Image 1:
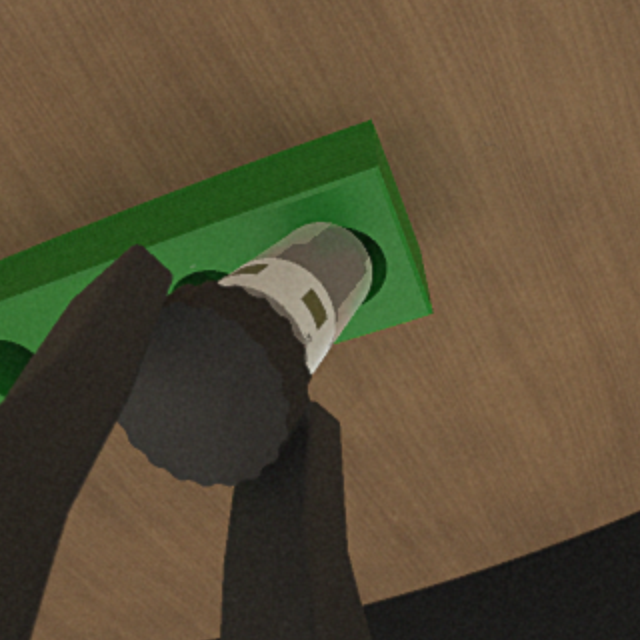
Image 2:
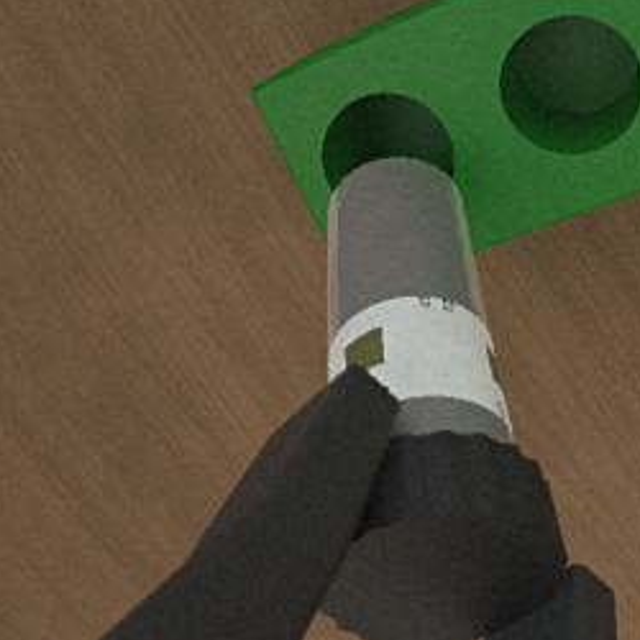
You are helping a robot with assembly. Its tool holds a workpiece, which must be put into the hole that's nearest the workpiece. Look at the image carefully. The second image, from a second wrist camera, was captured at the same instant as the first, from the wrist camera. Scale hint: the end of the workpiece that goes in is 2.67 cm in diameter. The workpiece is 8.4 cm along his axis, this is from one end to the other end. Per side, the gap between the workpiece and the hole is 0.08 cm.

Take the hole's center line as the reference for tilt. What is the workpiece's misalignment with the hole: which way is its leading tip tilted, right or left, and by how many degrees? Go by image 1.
Right, 14 degrees

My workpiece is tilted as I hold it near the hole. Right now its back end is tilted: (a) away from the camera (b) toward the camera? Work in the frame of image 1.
b

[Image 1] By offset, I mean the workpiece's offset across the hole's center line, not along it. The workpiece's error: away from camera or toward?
Toward the camera.

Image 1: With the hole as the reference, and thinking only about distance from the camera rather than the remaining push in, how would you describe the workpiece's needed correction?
Further from the camera

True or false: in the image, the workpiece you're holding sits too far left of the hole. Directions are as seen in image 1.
True

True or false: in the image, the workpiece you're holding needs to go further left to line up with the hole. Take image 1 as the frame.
False
